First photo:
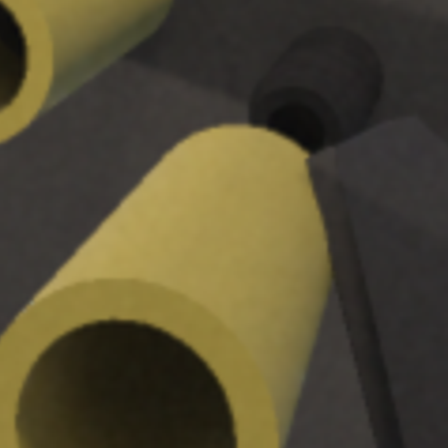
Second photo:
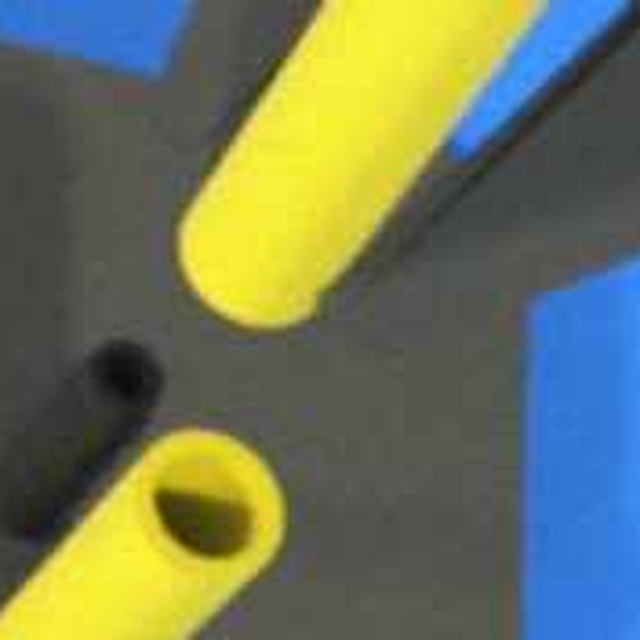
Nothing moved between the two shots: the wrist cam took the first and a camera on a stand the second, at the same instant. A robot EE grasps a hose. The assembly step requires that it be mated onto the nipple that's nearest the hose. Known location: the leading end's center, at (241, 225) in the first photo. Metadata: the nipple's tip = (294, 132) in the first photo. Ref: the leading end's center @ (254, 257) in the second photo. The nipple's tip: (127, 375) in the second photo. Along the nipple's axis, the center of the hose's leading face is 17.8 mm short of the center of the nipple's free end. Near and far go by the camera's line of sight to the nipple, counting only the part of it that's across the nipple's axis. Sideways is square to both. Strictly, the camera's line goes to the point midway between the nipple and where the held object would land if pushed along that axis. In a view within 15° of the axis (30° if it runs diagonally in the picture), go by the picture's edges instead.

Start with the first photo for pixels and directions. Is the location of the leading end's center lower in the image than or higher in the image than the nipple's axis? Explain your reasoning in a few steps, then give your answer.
Leading end at (241, 225), nipple at (294, 132)
Gap along the axis ≈ 17.8 mm
Pushed straight on, it lands at (285, 155)
Its miss has a component of 23.8 px toward the bottom of the picture
Scale that way ≈ 17.48 px/mm
Offset = 23.8 / 17.48 = 1.4 mm
Answer: lower
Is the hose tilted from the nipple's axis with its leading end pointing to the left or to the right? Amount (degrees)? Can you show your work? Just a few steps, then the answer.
Leading end at (241, 225)
30 mm back along its center line: (153, 380)
If it were straight, that would be at (119, 415)
The difference has a component of 34.1 px to the right
At about 28.06 px/mm, that's 34.1 / 28.06 = 1.2 mm
Its rear end leans asin(1.2 / 30) = 2° that way, so its leading end points to the left
Answer: left, 2 degrees
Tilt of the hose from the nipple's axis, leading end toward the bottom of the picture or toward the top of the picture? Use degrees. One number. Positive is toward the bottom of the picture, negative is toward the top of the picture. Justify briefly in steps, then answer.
Leading end at (241, 225)
30 mm back along its center line: (153, 380)
If it were straight, that would be at (119, 415)
The difference has a component of 38.2 px toward the top of the picture
At about 28.48 px/mm, that's 38.2 / 28.48 = 1.3 mm
Its rear end leans asin(1.3 / 30) = 2° that way, so its leading end points toward the bottom of the picture
Answer: 2
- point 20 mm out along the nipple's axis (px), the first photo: (245, 208)
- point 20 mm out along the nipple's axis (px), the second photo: (246, 236)
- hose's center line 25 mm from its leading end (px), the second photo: (409, 37)
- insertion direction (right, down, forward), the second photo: [-0.30, 0.30, 0.91]
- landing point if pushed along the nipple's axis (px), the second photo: (148, 379)
